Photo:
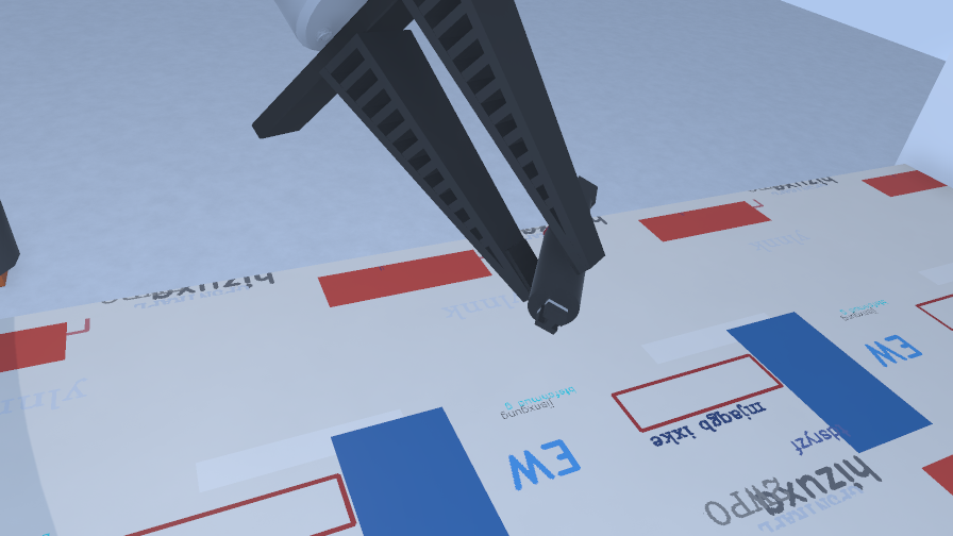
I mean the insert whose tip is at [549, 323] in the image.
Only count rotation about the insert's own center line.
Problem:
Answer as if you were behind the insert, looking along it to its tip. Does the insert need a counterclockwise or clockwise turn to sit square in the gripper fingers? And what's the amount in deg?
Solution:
18.1° counterclockwise
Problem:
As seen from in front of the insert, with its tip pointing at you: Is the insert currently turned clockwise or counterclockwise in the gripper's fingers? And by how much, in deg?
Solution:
18.1° counterclockwise
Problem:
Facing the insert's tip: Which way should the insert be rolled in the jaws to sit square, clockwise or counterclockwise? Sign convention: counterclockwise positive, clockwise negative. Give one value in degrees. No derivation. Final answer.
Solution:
-18.1
